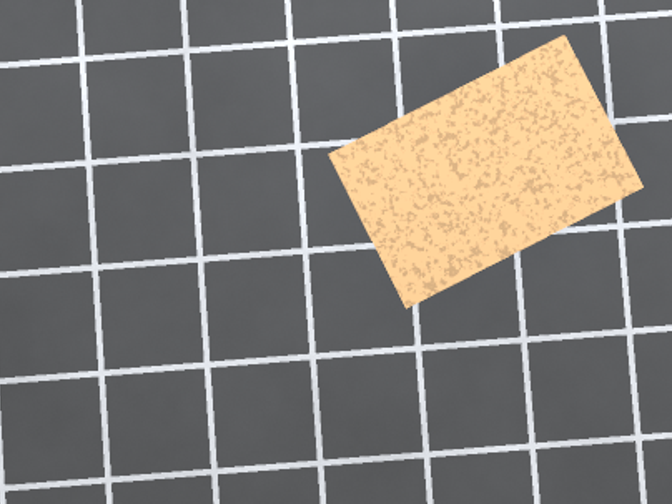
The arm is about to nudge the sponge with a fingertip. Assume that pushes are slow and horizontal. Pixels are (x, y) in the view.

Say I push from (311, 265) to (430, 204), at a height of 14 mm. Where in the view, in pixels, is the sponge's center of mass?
(485, 174)

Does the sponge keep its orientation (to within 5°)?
Yes.
